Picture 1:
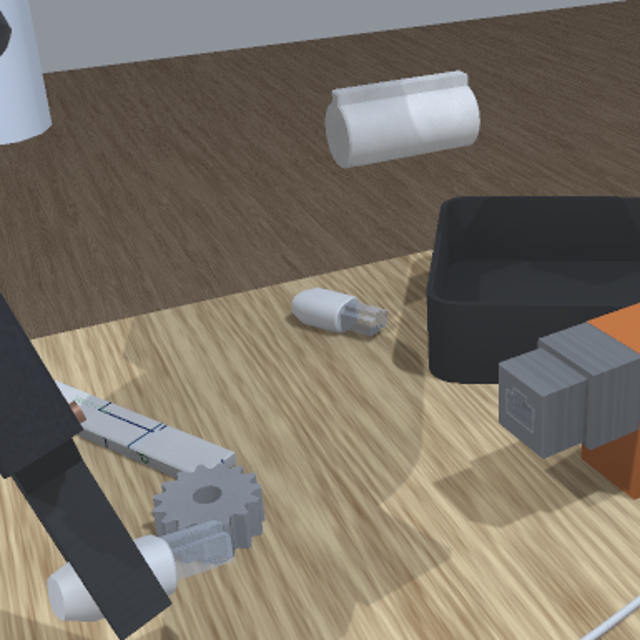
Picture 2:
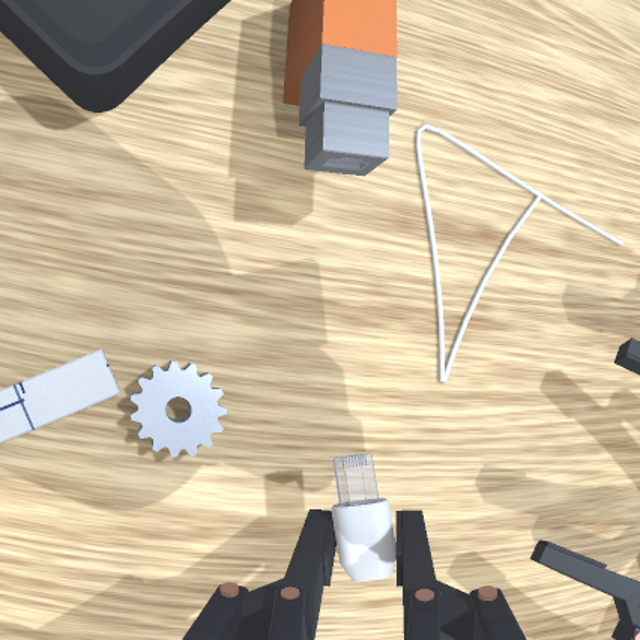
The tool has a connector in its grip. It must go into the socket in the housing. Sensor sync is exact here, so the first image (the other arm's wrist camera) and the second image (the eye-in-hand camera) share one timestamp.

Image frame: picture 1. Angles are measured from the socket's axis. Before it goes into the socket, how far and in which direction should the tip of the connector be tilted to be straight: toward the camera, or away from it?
9° toward the camera

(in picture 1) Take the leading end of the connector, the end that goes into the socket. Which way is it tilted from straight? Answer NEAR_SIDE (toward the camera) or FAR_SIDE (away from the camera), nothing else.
FAR_SIDE

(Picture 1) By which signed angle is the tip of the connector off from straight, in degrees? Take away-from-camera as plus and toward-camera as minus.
+9°

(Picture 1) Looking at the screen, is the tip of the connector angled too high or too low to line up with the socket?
Too low

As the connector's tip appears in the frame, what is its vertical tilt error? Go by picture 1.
Tip tilted down

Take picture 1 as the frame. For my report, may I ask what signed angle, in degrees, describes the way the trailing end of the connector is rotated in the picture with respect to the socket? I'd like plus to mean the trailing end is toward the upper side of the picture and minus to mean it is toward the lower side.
+3°

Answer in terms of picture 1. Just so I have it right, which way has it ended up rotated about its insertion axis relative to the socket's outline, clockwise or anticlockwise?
Anticlockwise

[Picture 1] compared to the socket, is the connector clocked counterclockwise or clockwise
counterclockwise

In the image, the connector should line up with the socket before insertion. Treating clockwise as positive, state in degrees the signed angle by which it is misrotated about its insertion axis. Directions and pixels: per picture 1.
-24°

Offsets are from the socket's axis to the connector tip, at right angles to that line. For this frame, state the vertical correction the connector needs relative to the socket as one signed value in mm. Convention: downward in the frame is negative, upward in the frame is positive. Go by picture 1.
+4.0 mm
